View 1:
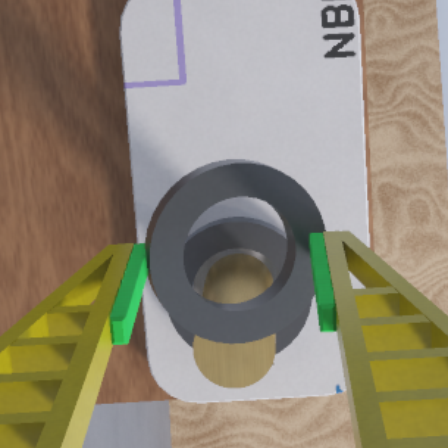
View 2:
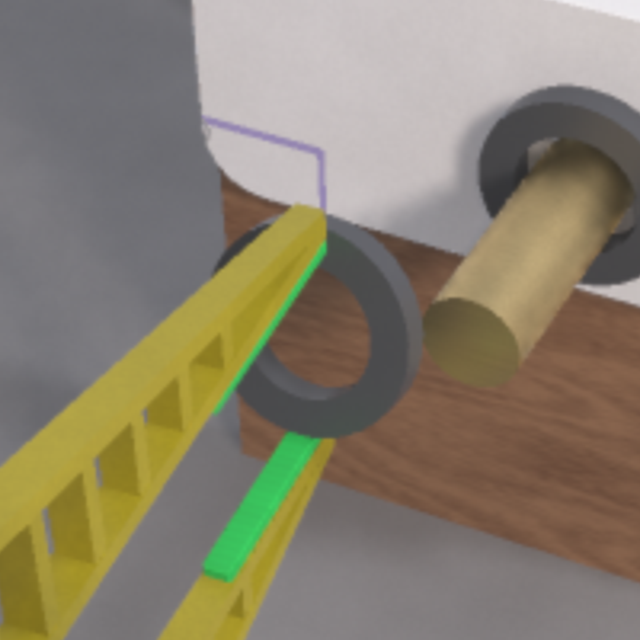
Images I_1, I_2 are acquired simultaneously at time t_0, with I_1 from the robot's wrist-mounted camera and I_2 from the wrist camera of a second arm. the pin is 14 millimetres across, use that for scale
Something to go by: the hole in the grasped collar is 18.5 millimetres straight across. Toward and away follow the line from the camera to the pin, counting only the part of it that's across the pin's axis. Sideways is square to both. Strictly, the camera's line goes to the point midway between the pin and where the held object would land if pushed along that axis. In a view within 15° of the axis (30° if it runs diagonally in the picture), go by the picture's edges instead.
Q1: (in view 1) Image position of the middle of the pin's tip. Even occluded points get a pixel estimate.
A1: [234, 349]

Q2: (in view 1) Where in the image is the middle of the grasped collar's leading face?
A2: [232, 248]

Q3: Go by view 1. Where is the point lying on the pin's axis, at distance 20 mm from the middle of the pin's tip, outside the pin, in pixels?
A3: [230, 391]

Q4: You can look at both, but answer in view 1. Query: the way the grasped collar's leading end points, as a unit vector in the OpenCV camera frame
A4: [-0.29, -0.18, 0.94]

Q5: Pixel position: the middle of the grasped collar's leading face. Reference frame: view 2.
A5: [321, 320]

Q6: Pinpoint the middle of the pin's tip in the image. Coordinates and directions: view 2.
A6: [469, 343]

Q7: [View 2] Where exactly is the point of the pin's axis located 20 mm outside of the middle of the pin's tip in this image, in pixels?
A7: [401, 438]

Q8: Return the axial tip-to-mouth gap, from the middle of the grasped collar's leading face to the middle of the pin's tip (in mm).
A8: 5

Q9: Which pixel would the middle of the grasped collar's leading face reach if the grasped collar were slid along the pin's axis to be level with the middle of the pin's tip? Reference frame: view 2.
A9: [339, 297]

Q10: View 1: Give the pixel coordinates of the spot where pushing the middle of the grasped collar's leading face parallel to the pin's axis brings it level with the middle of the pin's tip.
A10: [233, 241]

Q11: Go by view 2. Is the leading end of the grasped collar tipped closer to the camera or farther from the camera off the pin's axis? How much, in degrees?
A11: 14° farther

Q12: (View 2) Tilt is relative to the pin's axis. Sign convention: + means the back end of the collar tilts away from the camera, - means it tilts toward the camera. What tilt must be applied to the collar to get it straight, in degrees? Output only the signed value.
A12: +14

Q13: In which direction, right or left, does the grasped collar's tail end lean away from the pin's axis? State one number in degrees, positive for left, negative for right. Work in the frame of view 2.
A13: 8

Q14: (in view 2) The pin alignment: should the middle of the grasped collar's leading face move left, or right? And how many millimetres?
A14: 17 mm right

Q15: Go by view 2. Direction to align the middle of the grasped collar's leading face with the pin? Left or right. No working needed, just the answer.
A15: right

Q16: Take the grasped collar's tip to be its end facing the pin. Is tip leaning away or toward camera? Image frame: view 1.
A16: away

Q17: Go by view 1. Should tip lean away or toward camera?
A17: toward
